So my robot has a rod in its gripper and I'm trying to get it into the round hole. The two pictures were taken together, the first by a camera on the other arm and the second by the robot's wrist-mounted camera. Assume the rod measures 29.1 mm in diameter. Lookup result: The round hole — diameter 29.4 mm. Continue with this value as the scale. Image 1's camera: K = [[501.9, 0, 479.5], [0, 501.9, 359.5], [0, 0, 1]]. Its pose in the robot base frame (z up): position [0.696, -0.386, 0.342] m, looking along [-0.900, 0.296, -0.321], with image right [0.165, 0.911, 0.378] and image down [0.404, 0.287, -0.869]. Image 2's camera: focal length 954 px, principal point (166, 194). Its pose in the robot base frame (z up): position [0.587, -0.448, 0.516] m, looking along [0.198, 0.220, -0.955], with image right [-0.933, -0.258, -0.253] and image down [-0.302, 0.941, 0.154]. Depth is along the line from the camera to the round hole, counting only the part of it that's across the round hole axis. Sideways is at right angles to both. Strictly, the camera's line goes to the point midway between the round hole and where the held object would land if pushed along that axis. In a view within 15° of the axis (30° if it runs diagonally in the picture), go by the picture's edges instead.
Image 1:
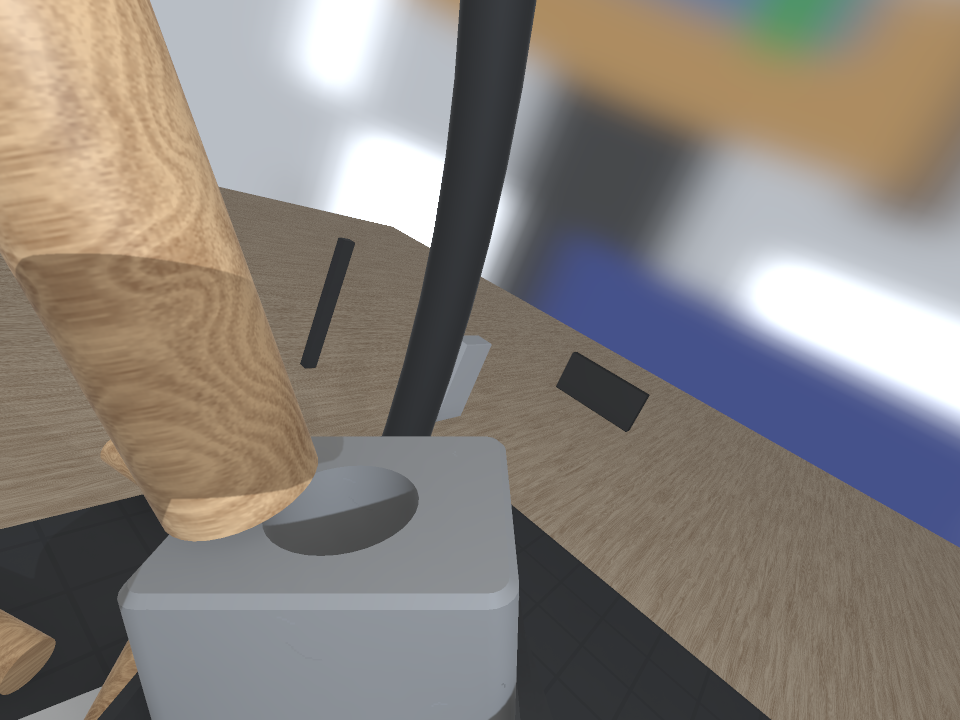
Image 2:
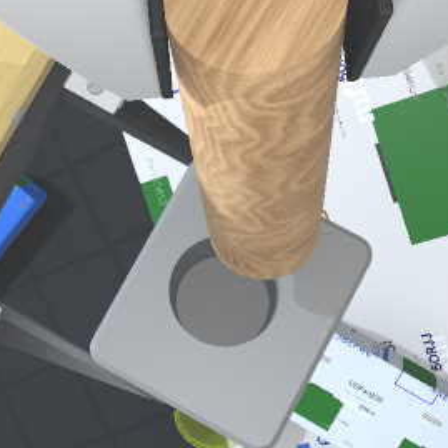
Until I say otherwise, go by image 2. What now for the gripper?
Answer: Swing the rod's tail end 4 deg right and 12 deg toward the bottom of the picture, pivoting on its leading end. Move the rod 10.5 mm left and 16.5 mm toward the bottom of the picture. Then push it straight in.
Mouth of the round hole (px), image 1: (343, 504)
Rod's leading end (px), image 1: (242, 482)
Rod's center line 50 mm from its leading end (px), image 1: (122, 225)
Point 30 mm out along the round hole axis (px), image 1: (328, 358)
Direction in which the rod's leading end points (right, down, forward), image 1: [0.15, 0.88, 0.45]
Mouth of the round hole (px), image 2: (224, 290)
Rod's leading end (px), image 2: (264, 226)
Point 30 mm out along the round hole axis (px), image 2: (226, 281)
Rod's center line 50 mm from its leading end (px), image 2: (260, 147)
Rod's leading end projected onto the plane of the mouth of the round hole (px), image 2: (263, 228)
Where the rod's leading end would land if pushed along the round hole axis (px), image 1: (245, 500)
